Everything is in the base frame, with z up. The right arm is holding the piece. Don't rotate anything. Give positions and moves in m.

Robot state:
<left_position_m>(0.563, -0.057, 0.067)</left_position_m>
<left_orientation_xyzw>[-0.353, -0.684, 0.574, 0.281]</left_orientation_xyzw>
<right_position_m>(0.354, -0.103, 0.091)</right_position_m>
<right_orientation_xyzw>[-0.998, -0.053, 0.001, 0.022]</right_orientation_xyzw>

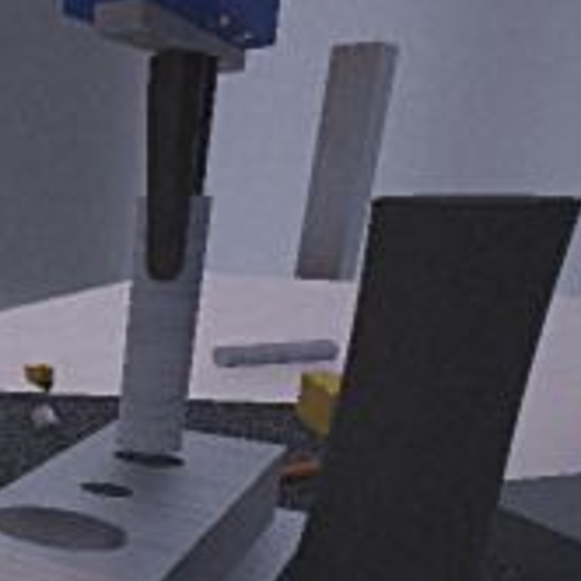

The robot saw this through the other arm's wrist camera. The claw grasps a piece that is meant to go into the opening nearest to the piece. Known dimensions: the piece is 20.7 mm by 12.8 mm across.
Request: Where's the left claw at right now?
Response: (0.563, -0.057, 0.067)
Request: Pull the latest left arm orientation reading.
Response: [-0.353, -0.684, 0.574, 0.281]
